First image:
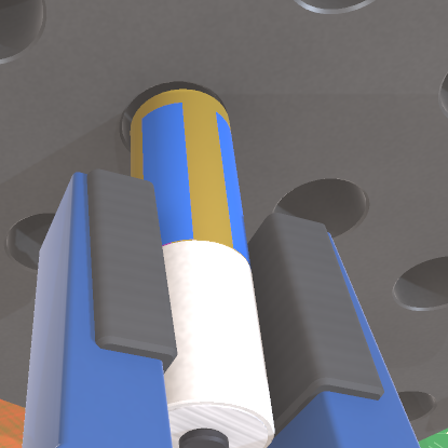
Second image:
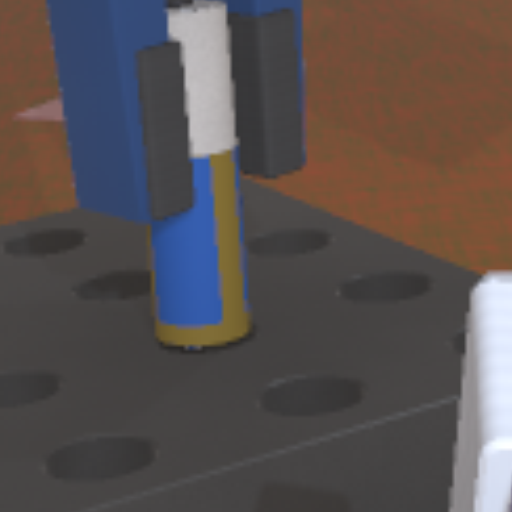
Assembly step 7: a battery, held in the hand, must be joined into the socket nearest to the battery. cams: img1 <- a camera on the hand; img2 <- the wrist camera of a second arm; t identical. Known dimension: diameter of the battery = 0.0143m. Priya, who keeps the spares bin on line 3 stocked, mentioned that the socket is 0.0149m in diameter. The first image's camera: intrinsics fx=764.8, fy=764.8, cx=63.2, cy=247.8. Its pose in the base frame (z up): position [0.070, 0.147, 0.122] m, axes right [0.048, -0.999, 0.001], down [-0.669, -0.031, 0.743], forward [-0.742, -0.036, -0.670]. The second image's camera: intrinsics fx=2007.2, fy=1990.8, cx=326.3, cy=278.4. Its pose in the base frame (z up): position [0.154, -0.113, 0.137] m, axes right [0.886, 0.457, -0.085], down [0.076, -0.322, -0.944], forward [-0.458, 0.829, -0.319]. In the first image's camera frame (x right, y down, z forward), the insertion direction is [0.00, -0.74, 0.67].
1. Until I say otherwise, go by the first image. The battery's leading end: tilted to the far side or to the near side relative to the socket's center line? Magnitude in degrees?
far side, 1 deg

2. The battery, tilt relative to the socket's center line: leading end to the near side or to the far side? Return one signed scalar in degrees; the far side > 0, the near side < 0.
1

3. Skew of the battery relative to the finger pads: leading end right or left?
right

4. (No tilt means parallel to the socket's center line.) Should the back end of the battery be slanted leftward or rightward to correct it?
It should be slanted rightward.

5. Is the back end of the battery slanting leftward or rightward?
It slants leftward.
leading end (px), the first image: (179, 127)
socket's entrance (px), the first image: (172, 125)
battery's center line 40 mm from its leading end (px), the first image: (197, 357)
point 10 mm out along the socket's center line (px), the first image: (179, 171)
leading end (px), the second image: (203, 333)
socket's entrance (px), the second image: (206, 334)
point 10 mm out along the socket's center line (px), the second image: (199, 272)
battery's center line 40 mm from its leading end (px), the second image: (181, 73)
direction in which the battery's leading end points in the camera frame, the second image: [0.06, 0.96, 0.27]
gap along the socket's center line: 0.5 mm
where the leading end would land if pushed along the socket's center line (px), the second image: (203, 336)
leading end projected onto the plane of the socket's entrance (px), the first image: (179, 125)

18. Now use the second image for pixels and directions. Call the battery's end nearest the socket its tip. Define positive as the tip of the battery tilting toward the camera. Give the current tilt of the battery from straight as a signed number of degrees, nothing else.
3

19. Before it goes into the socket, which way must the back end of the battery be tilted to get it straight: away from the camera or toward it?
The back end must be tilted 3° toward the camera.
